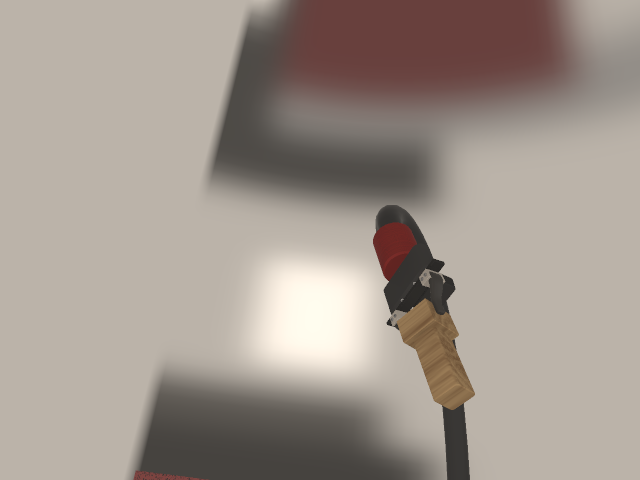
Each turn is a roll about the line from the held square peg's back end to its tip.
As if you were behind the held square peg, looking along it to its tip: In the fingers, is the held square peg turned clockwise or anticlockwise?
Anticlockwise

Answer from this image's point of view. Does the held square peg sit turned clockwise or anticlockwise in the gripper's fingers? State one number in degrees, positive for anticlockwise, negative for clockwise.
-16

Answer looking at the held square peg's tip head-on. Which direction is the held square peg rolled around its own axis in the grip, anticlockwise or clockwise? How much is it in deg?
16 degrees clockwise

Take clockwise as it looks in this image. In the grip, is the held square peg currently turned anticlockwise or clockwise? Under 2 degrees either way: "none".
Clockwise
